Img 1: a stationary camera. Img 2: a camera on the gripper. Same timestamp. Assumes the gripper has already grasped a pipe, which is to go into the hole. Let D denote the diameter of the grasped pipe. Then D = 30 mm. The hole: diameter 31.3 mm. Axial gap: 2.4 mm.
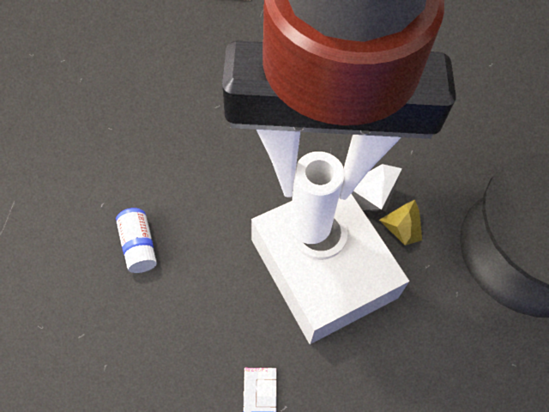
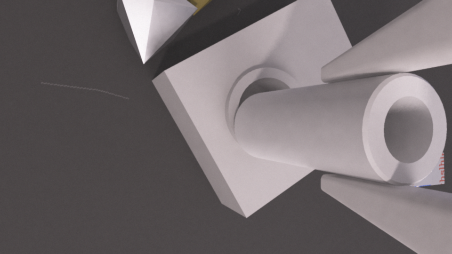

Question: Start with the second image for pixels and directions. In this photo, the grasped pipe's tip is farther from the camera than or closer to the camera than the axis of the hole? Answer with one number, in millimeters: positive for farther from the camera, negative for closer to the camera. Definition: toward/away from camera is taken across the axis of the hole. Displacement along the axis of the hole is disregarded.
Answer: -4

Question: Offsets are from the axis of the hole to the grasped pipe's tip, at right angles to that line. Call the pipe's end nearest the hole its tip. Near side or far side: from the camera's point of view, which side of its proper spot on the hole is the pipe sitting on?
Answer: Near side

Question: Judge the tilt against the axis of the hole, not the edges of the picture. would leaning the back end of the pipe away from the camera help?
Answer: no

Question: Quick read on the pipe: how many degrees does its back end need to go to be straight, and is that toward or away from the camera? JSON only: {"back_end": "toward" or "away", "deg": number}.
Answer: {"back_end": "toward", "deg": 3}

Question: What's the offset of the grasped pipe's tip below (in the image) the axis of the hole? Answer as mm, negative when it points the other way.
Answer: +7

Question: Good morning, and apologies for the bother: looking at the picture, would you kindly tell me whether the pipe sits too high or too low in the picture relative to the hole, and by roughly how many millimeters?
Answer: Too low, by 7 mm

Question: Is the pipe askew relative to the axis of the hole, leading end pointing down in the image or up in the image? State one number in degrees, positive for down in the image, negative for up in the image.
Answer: -1
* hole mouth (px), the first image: [319, 231]
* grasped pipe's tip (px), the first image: [310, 224]
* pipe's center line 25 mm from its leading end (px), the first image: [313, 210]
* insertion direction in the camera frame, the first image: [-0.04, 0.48, 0.88]
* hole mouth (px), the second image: [269, 111]
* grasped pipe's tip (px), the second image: [264, 125]
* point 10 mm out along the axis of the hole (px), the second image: [279, 110]
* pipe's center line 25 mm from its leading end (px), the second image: [294, 126]
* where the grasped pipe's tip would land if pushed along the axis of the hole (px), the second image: [262, 125]
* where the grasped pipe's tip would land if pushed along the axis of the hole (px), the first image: [310, 226]
